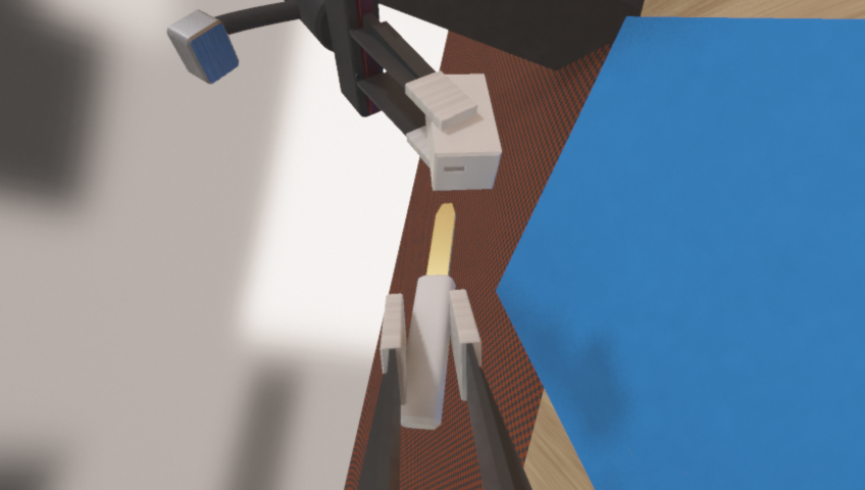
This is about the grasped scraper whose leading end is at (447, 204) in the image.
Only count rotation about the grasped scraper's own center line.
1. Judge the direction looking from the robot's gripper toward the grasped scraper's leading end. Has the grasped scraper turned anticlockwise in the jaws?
Yes

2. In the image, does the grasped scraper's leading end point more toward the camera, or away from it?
Away

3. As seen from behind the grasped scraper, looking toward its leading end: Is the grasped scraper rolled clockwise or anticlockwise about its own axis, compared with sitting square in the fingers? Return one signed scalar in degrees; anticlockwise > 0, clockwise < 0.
14.9
